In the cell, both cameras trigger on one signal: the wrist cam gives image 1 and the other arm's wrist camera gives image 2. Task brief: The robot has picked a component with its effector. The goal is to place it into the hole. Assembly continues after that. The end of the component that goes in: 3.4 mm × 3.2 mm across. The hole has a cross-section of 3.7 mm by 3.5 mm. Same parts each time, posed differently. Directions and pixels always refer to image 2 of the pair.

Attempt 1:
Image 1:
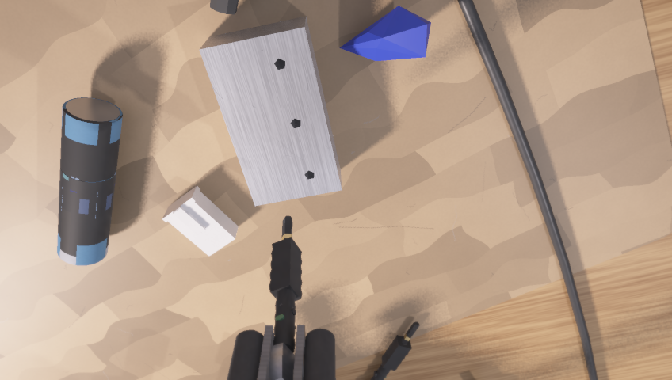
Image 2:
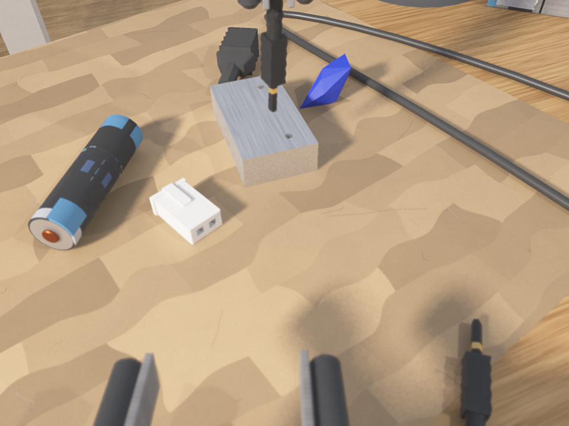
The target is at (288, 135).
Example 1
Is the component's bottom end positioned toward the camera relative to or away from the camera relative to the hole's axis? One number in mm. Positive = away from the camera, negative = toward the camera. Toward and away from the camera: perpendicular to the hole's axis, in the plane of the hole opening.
-6.8
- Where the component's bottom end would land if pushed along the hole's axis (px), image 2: (274, 146)

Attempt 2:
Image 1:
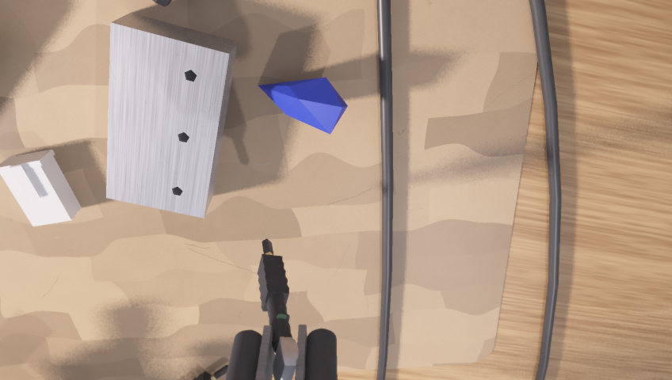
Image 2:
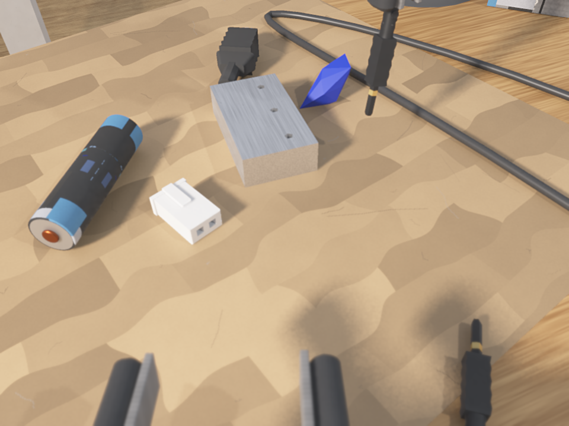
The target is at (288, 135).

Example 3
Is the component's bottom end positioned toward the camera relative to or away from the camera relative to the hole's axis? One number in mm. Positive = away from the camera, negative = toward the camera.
6.7
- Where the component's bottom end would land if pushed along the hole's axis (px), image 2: (366, 129)

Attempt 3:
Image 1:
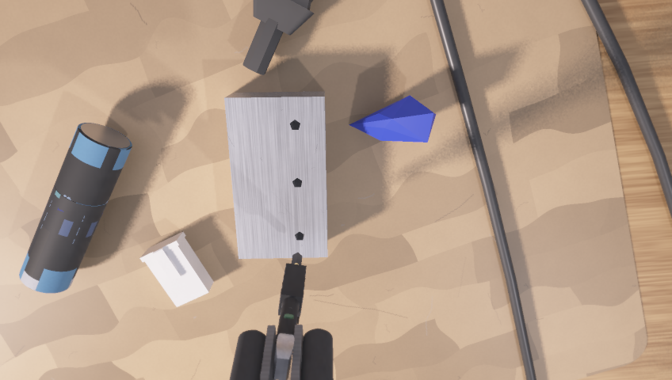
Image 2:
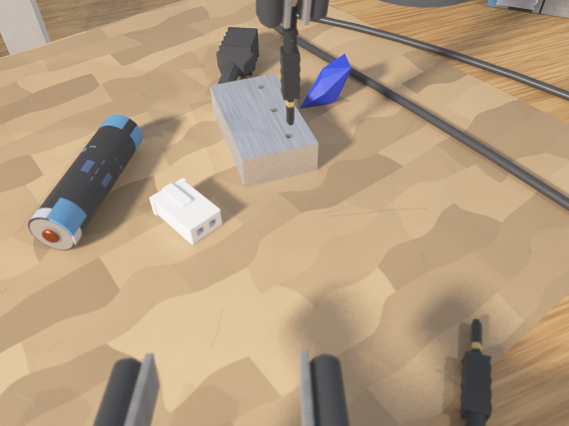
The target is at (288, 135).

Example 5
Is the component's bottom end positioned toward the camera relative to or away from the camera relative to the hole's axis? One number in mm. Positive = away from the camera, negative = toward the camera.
-3.4
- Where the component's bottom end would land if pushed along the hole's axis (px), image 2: (290, 140)

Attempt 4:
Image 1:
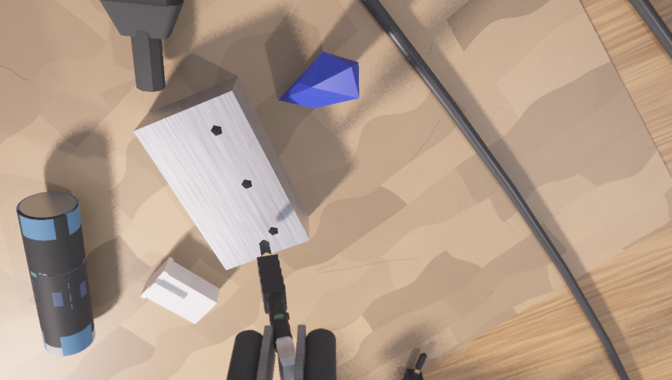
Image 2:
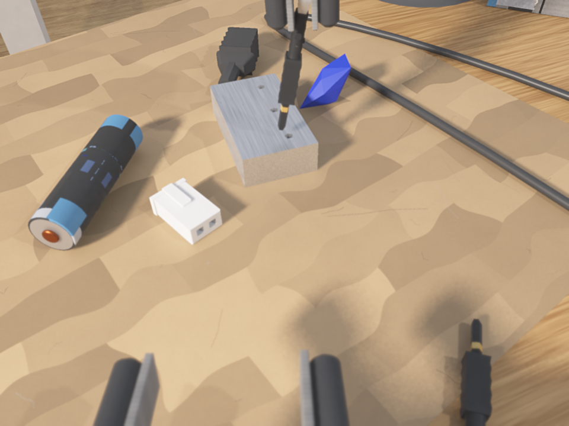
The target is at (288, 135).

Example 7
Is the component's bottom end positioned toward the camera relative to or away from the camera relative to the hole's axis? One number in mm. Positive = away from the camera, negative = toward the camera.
-1.2
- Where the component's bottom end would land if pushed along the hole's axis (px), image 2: (281, 137)

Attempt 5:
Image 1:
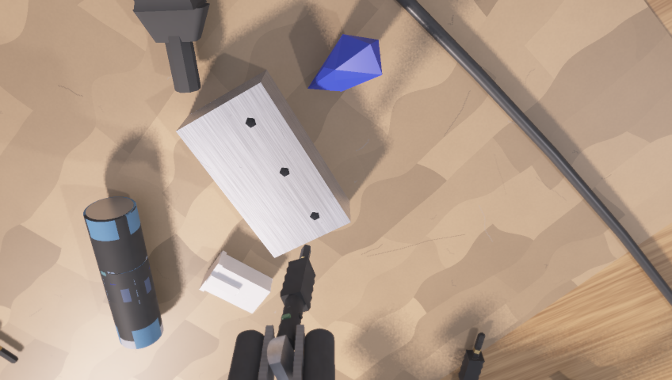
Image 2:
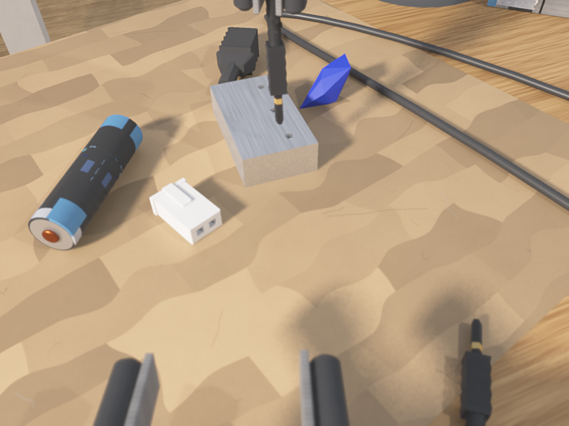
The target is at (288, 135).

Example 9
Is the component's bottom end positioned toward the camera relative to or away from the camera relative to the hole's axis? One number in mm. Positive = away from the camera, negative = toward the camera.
-5.6
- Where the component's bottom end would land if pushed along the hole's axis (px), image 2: (280, 144)
